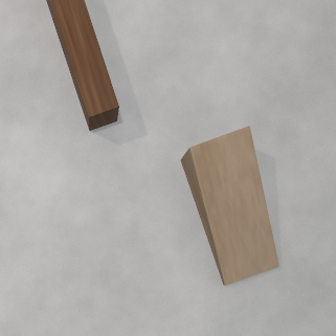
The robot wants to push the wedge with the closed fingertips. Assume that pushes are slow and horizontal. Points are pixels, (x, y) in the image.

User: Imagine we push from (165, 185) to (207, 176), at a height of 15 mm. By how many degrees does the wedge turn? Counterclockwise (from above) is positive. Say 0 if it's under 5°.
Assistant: -18
